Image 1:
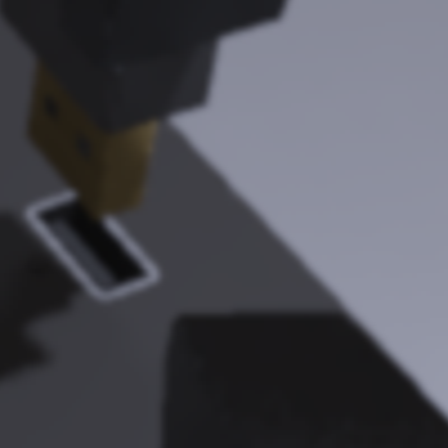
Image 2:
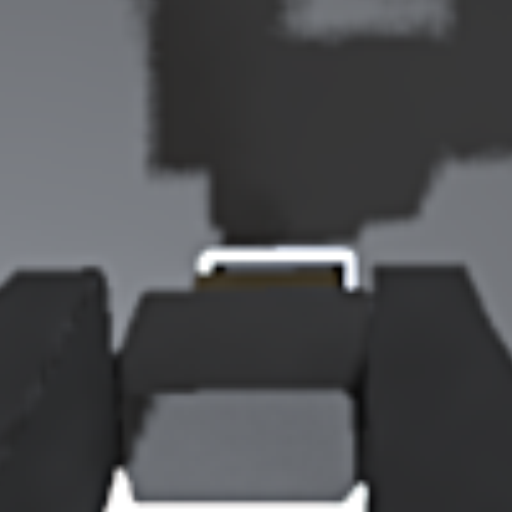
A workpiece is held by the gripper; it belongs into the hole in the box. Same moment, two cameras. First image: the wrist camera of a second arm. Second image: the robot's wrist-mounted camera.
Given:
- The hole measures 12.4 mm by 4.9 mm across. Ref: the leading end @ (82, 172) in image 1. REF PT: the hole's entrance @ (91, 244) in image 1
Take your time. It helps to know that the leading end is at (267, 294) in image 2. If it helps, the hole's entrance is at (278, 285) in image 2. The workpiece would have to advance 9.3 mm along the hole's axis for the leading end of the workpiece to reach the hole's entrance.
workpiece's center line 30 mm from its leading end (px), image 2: (239, 442)
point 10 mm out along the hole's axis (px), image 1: (92, 154)
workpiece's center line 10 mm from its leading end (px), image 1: (97, 78)
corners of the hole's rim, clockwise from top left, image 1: (31, 212), (80, 194), (153, 276), (102, 295)

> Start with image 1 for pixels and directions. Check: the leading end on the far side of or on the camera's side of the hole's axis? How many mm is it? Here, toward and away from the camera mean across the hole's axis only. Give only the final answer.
camera's side, 1.5 mm
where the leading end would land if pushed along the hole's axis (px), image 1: (81, 255)
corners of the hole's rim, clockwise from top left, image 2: (207, 259), (347, 257), (348, 311), (209, 313)
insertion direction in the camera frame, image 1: [0.09, 0.70, 0.71]
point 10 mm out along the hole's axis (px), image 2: (278, 313)
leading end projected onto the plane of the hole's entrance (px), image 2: (268, 269)

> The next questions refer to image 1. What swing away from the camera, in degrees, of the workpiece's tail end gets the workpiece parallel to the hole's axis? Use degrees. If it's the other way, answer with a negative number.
0.4

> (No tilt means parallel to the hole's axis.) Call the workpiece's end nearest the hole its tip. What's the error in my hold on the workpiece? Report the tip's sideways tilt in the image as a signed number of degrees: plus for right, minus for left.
-6.5°

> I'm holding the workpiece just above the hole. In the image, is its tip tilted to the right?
No

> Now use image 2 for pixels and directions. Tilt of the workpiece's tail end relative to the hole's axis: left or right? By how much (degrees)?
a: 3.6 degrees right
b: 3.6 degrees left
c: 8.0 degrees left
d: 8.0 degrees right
b
